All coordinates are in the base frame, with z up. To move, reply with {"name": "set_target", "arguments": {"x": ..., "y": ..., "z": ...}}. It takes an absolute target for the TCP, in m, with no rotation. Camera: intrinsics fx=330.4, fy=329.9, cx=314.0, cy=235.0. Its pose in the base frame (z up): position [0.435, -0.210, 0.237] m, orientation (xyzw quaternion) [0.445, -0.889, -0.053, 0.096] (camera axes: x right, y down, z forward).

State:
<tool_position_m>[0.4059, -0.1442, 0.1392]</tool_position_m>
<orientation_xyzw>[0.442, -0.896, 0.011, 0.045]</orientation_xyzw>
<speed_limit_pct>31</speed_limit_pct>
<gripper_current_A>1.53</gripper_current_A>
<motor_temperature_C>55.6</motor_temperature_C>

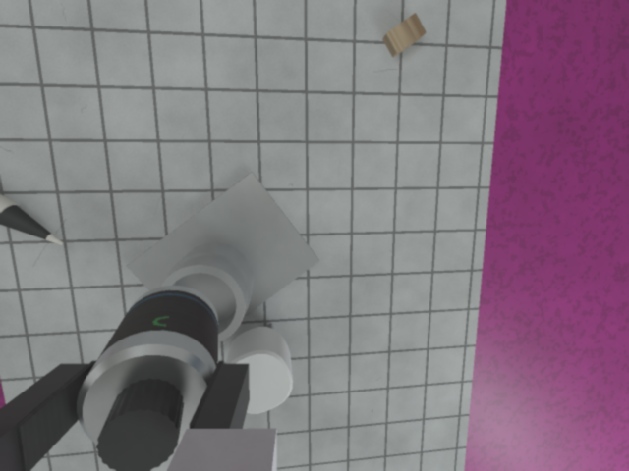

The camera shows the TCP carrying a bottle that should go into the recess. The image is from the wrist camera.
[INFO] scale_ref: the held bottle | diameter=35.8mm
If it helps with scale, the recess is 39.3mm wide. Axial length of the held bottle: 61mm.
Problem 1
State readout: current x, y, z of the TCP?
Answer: [0.4059, -0.1442, 0.1392]
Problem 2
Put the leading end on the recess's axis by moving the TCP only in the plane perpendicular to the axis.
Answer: {"name": "set_target", "arguments": {"x": 0.3961, "y": -0.1374, "z": 0.1392}}
